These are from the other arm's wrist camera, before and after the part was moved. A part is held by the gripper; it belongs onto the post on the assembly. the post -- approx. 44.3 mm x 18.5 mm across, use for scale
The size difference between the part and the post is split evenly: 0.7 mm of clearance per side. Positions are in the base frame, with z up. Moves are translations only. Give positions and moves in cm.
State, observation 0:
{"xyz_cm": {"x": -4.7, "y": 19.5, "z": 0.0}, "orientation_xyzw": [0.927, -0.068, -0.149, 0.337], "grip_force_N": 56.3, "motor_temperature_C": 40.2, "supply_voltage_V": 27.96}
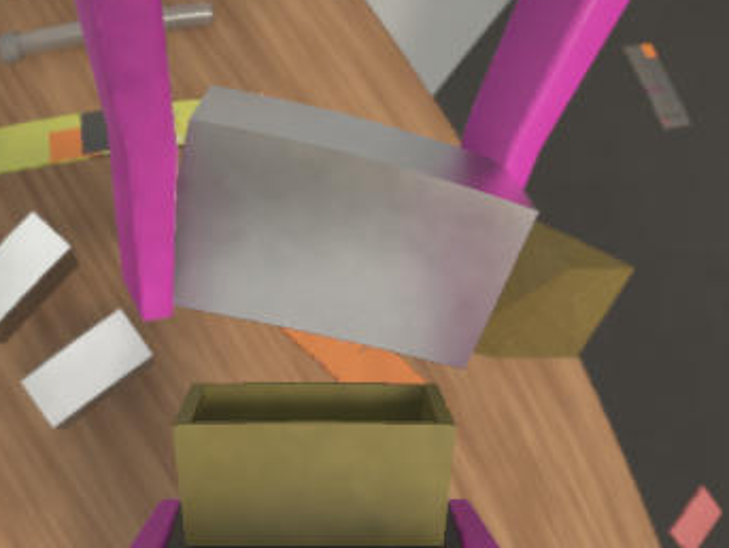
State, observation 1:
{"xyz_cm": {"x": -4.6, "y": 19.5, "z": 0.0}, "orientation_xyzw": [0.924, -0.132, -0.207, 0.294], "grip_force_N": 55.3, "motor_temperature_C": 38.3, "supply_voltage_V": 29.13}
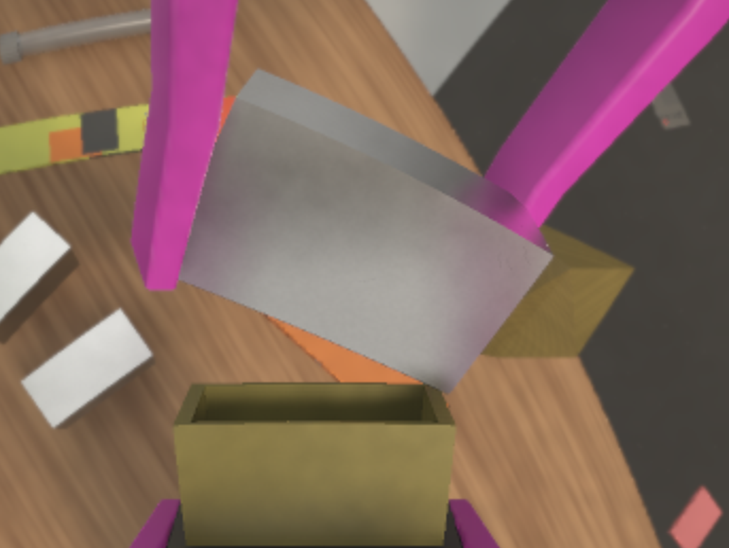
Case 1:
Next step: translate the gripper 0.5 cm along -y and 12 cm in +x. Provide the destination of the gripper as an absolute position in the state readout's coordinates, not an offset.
{"x": 7.4, "y": 19.0, "z": 0.0}
